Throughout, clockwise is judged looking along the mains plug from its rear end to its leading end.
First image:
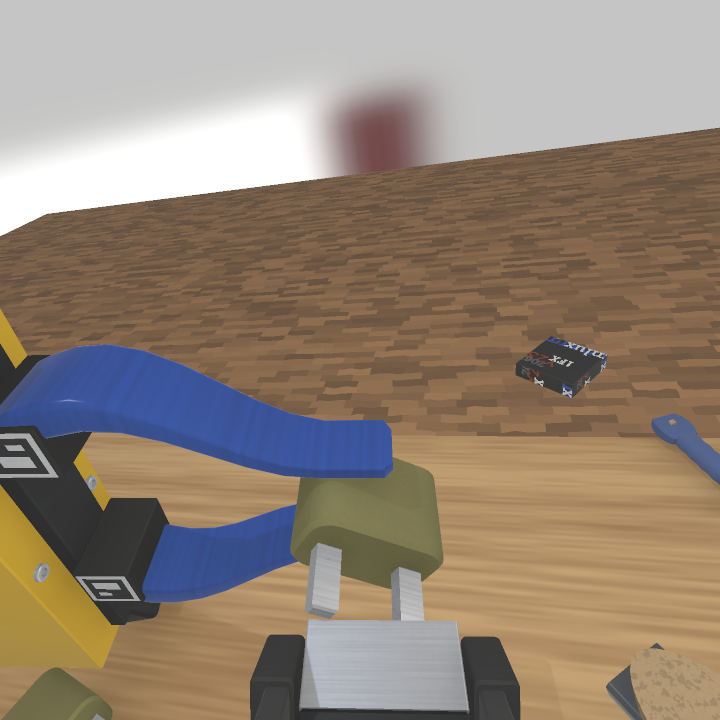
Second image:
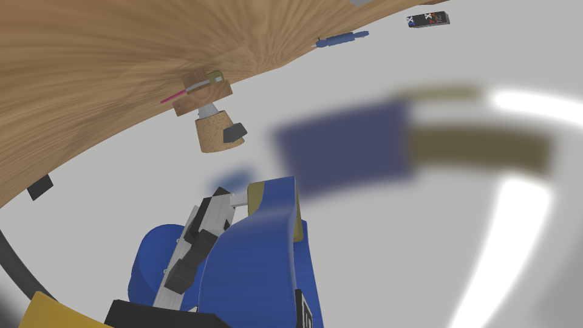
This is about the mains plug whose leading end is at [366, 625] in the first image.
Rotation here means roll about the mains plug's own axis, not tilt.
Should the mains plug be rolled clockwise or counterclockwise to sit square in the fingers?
Clockwise
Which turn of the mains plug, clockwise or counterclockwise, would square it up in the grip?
Clockwise
